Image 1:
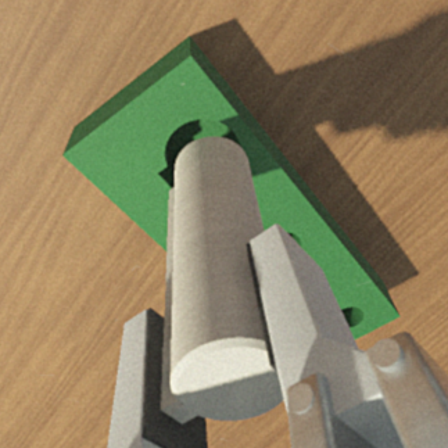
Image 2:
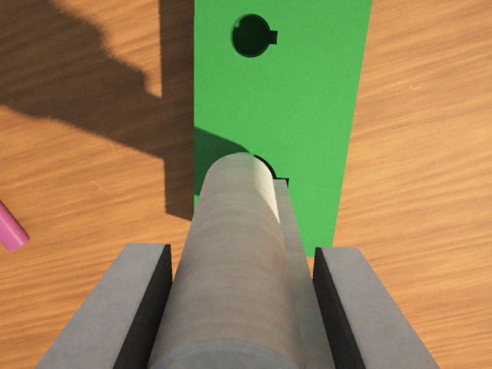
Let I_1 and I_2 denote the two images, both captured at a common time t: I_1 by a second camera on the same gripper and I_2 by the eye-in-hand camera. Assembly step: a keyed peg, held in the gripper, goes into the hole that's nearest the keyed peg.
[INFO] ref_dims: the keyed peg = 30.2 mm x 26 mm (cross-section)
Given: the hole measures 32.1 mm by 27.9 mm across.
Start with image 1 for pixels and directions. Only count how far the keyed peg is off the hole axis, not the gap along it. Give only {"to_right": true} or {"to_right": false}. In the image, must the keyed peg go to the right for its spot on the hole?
{"to_right": false}
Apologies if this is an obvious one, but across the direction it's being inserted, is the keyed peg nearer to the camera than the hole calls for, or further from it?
further
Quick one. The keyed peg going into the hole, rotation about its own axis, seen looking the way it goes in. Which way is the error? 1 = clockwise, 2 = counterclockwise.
2
